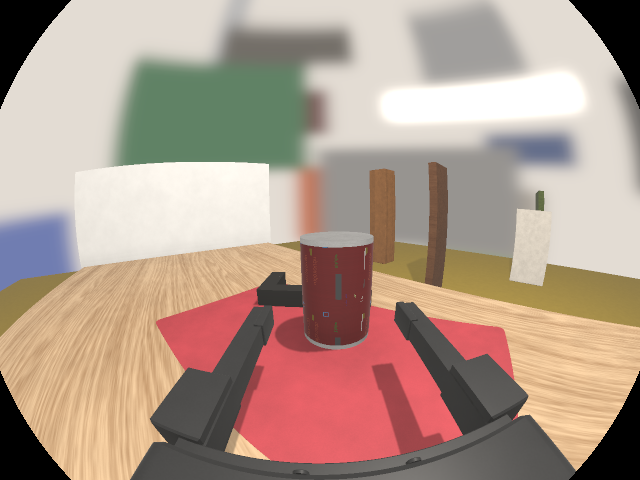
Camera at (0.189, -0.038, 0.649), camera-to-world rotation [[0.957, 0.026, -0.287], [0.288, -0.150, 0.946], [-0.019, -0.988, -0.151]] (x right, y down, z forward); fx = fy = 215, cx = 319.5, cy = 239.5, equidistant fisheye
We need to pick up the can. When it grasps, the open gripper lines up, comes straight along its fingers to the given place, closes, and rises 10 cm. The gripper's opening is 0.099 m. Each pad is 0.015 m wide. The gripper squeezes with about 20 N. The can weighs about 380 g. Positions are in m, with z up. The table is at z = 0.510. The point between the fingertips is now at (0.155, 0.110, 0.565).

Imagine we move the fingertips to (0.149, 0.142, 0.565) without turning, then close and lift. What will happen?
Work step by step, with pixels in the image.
Open fingertips: (283, 298) and (387, 295)
Their height above the table: 0.055 m
Way in: clear.
The fingers overlap it by 0.006 m from their tips.
They meet a corner or a slope.
That's too steep for friction to hold.
Answer: It slips out as the fingers close.

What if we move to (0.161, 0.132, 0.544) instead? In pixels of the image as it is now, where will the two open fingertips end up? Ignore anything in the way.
(292, 325) and (398, 320)

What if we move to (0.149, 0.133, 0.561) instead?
(279, 307) and (387, 304)
